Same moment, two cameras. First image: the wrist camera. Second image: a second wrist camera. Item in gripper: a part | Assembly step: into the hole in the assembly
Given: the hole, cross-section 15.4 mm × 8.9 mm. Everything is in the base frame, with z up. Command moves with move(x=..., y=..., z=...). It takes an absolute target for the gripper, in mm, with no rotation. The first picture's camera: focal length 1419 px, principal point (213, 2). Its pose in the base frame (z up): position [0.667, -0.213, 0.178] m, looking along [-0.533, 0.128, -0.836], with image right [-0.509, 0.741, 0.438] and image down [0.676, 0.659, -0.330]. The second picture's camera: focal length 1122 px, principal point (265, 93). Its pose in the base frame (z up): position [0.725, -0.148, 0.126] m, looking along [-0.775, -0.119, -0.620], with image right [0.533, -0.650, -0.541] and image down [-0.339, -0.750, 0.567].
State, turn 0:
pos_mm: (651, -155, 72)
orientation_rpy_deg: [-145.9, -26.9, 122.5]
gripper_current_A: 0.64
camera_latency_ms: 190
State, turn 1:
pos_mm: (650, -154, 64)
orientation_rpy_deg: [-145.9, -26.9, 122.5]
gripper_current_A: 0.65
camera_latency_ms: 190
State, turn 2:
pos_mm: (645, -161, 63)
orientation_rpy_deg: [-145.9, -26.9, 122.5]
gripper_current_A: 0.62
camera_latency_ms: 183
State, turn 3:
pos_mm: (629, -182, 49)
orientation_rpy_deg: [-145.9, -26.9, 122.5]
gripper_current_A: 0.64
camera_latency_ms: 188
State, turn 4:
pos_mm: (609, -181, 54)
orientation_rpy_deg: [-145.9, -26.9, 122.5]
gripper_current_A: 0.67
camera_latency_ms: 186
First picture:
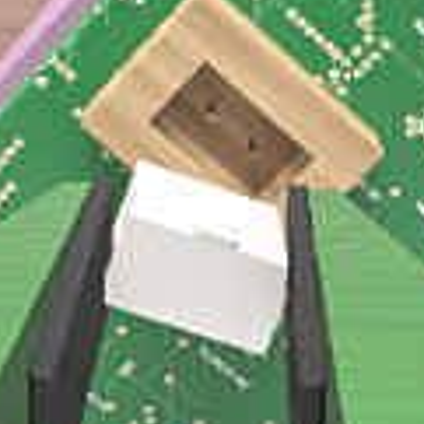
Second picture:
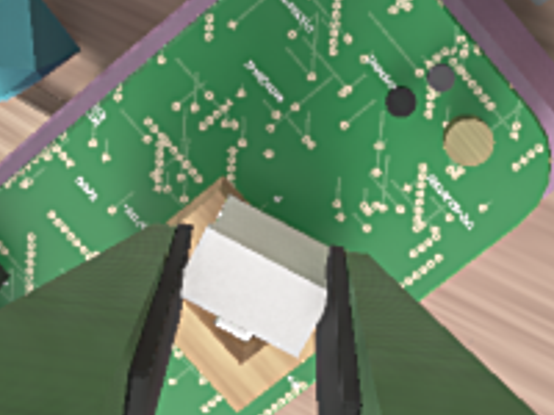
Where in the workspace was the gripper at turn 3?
(629, -182, 49)

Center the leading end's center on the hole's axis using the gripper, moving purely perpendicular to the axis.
move(x=602, y=-184, z=60)
